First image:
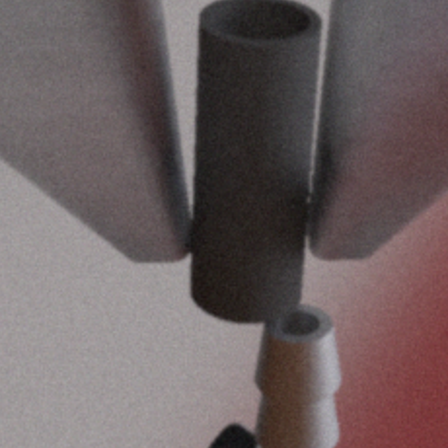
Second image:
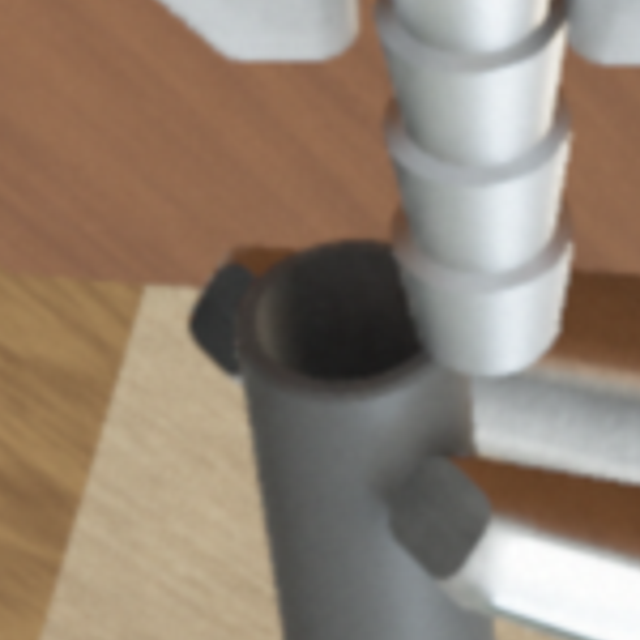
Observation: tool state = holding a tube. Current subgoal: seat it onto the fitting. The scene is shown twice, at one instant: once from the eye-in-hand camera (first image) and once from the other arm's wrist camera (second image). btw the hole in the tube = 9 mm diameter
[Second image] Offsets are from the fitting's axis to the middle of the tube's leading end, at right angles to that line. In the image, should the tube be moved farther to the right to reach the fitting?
Yes
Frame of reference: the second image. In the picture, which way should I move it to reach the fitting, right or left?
right
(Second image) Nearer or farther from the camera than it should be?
farther
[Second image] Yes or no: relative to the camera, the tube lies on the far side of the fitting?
Yes
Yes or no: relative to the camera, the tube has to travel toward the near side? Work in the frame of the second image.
Yes
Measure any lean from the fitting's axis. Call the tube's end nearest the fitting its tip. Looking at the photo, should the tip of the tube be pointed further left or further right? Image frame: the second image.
It should be pointed further right.
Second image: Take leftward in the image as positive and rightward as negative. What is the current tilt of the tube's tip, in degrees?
2°
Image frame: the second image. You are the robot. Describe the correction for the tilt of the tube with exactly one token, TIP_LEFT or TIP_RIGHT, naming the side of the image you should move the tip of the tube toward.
TIP_RIGHT
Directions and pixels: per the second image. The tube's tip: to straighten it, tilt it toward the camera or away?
Toward, by 2°.
